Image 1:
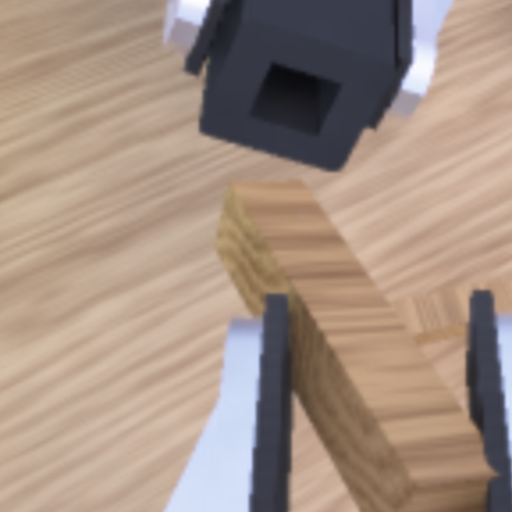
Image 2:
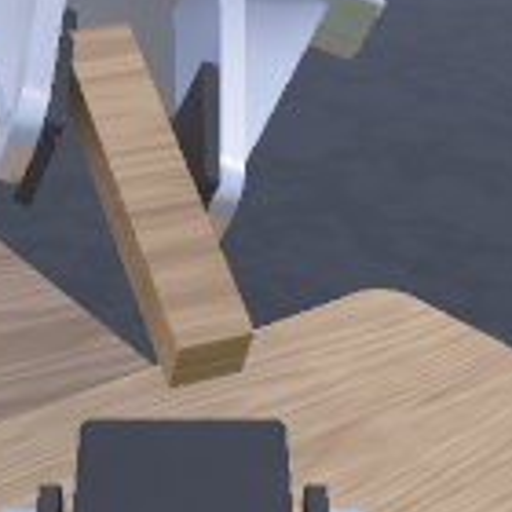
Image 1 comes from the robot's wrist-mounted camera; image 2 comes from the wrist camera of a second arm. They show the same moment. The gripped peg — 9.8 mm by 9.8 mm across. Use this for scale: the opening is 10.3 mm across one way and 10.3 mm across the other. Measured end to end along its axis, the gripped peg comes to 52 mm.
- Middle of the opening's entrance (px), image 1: (294, 100)
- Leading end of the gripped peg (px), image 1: (258, 213)
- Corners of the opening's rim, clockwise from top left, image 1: (271, 61), (343, 84), (316, 136), (247, 115)
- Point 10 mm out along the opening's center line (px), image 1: (292, 150)
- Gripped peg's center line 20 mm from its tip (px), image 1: (318, 310)
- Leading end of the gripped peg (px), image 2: (211, 361)
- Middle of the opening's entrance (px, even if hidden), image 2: (182, 486)
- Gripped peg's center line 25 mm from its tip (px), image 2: (149, 202)
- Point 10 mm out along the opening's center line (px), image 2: (182, 420)
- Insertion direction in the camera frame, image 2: [0.00, 0.70, -0.72]
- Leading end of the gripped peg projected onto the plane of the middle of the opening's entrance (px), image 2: (214, 495)
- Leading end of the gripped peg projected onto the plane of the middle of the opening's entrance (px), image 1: (267, 100)
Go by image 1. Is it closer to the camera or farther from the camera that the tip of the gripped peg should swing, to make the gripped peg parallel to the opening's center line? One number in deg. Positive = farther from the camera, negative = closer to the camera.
-12
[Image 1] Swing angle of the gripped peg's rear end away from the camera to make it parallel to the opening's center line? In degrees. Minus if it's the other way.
12
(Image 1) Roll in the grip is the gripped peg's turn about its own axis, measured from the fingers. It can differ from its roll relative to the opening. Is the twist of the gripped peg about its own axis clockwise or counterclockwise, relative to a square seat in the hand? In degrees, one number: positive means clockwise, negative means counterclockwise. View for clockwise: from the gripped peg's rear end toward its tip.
17
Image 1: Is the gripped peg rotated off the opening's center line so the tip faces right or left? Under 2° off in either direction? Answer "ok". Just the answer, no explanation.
Left
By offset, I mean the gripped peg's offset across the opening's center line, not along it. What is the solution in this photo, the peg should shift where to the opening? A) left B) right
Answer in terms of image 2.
A
